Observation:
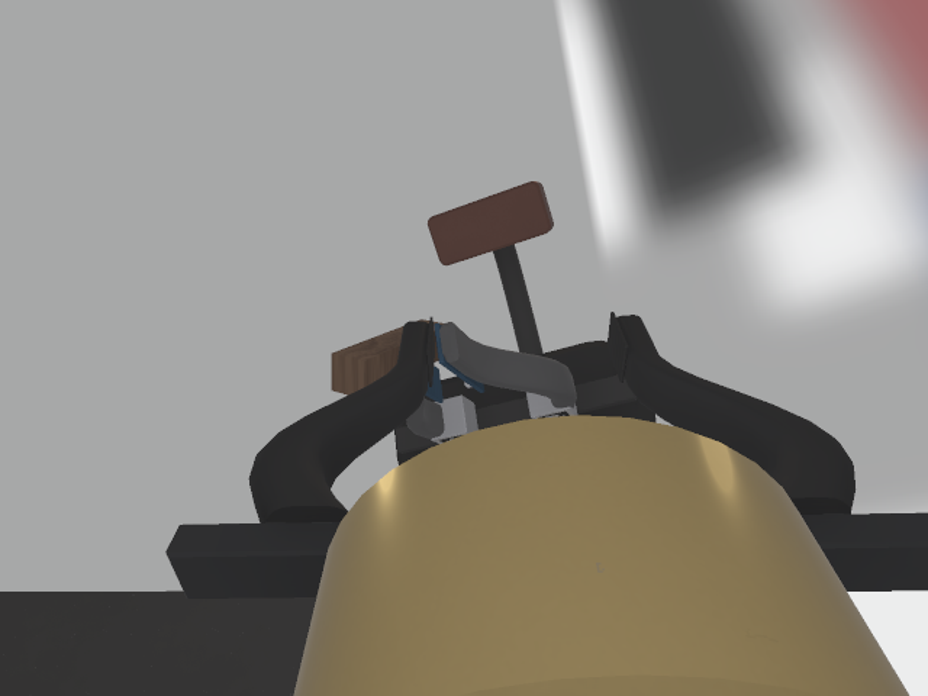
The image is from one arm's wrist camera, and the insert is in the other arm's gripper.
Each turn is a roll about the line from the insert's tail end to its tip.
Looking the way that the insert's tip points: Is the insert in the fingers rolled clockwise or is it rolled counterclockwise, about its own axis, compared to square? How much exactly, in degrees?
23.2° counterclockwise

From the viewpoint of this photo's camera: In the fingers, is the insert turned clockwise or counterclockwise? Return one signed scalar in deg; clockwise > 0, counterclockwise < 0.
23.2
